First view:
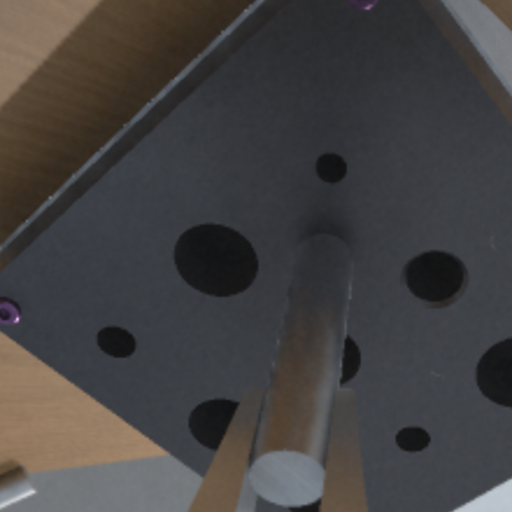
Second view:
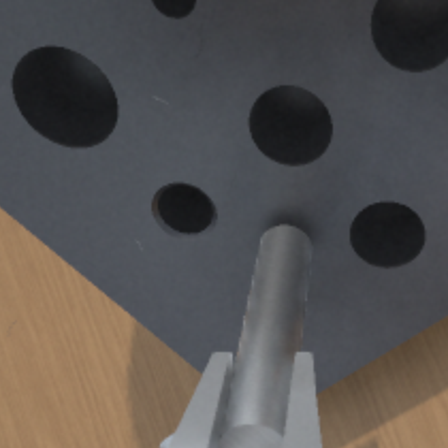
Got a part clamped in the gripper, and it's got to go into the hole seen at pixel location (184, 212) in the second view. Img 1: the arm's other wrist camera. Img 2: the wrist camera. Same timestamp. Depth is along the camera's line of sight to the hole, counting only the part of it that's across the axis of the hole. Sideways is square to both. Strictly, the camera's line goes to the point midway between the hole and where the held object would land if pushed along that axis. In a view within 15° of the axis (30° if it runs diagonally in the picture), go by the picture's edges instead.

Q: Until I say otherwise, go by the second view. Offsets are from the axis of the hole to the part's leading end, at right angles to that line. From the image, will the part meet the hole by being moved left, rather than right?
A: Yes
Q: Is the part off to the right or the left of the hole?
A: It's off to the right.
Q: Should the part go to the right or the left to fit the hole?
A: It should go to the left.
